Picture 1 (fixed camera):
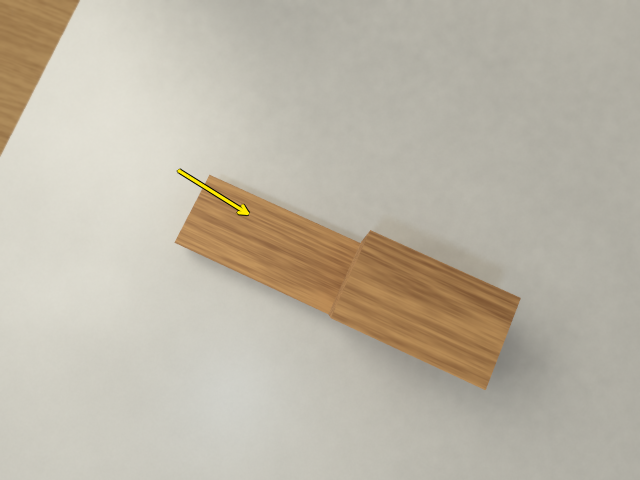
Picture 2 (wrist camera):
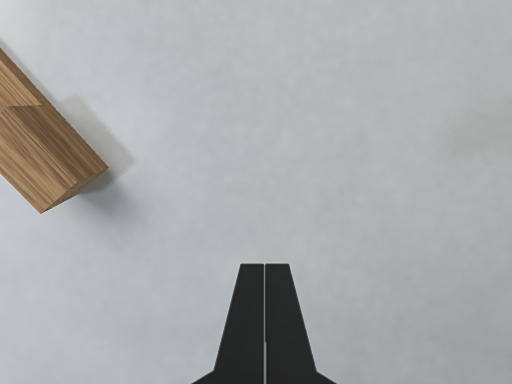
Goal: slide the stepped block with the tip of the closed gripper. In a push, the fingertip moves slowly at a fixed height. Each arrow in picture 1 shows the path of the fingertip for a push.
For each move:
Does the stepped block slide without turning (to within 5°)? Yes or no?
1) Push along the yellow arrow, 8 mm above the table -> Yes
